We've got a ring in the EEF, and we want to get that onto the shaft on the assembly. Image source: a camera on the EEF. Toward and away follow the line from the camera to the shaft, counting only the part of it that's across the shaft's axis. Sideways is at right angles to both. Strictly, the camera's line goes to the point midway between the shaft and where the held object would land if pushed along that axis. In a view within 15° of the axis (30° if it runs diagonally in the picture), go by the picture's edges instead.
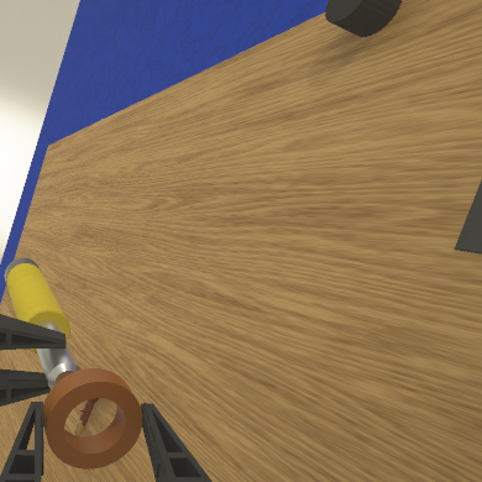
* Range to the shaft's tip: 17.6 cm

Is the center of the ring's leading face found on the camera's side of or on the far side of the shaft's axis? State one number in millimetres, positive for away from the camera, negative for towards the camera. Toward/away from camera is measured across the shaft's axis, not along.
-1

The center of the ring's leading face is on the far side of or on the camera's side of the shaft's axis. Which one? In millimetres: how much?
Camera's side, 1 mm

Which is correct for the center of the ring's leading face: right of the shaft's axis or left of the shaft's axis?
Right
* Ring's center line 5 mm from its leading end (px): [92, 420]
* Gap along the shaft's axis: 19 mm
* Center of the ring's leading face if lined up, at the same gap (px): [81, 415]
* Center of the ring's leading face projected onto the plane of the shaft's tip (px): [73, 378]
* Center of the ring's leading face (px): [88, 410]
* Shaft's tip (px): [67, 382]
